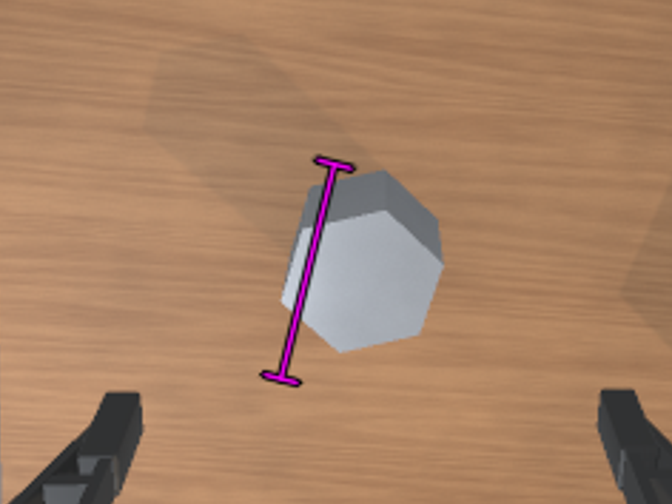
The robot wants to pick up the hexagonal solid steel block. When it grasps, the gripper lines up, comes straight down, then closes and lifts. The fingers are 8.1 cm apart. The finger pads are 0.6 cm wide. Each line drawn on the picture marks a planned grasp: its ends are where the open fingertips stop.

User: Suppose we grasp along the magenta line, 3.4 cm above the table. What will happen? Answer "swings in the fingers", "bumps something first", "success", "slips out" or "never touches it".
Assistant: never touches it
